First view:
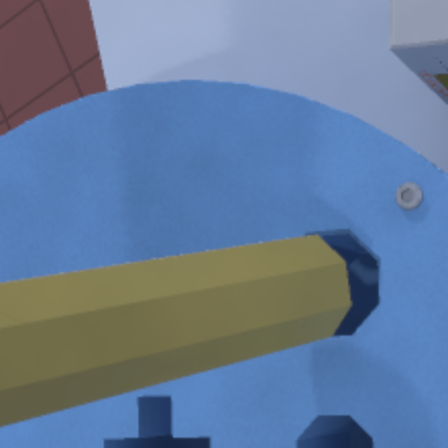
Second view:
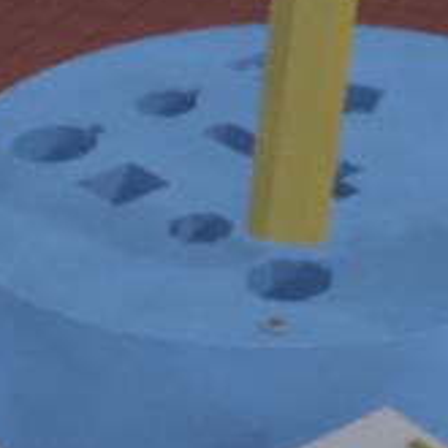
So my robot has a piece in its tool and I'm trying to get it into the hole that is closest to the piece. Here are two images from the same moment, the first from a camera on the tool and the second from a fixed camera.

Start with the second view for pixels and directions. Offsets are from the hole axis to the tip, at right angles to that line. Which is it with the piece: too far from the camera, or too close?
Too far from the camera, 1.2 mm.

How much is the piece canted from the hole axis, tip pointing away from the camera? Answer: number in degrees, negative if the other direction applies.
-20

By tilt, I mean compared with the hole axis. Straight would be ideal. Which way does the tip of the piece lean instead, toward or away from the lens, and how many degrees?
Toward the lens, 20°

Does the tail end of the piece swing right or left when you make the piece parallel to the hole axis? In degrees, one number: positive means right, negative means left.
-7

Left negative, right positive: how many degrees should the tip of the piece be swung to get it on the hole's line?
7°
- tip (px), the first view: (308, 287)
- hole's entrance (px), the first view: (329, 285)
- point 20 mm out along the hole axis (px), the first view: (292, 277)
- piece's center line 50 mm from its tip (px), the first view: (111, 329)
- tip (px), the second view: (285, 237)
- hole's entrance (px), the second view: (287, 277)
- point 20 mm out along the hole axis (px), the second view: (287, 205)
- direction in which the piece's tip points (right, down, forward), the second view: [-0.10, 0.96, 0.27]
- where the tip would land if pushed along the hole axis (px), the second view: (285, 275)
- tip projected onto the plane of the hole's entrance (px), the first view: (327, 291)

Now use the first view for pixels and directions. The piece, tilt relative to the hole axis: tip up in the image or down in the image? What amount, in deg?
up, 15°

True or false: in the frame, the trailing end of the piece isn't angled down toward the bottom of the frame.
False
